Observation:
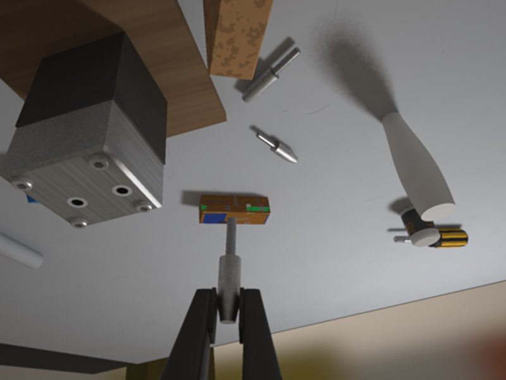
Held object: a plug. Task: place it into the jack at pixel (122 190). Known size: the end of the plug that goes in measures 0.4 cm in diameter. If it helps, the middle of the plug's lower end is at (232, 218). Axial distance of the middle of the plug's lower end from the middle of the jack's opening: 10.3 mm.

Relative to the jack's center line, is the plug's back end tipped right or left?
Left
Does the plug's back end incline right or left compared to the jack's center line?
Left
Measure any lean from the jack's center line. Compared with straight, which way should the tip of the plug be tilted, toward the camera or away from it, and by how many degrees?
Away from the camera, 2°
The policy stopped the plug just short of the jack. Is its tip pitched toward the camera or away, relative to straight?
Its tip is pitched toward the camera.
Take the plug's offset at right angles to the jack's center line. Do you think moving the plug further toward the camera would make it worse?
No
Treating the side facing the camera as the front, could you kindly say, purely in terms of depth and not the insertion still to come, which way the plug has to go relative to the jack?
Toward the front
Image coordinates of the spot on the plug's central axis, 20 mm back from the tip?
(230, 263)
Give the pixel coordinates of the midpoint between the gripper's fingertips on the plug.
(228, 295)
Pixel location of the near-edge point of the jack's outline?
(121, 187)
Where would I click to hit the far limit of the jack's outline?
(122, 194)
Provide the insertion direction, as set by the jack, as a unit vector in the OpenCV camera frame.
[-0.12, -0.81, 0.57]
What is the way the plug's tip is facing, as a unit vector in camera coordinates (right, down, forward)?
[0.00, -0.83, 0.56]
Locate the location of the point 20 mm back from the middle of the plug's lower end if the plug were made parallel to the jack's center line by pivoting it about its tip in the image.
(236, 262)
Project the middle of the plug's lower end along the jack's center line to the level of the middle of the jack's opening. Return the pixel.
(230, 197)
